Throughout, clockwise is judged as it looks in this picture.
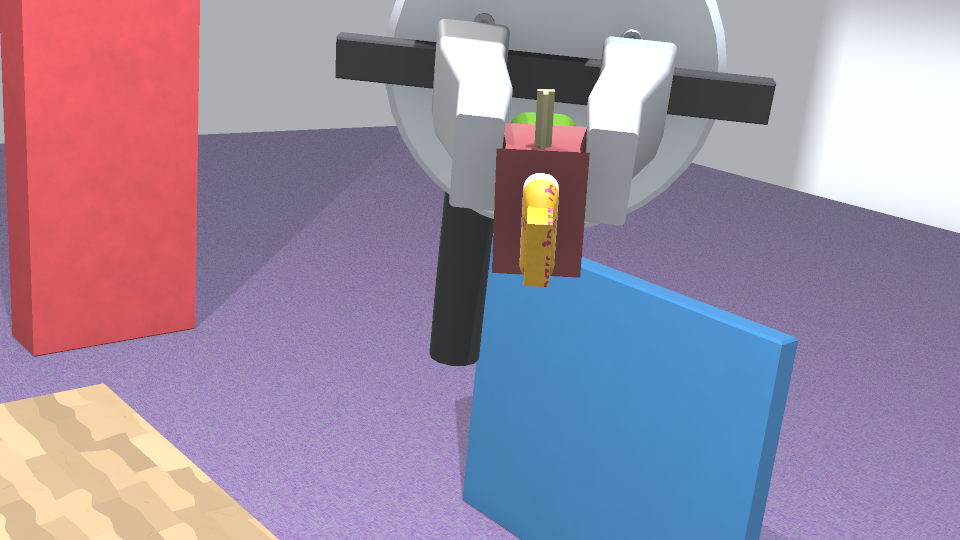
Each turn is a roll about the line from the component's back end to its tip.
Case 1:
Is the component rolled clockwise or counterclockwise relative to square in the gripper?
counterclockwise

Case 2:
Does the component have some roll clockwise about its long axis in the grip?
no
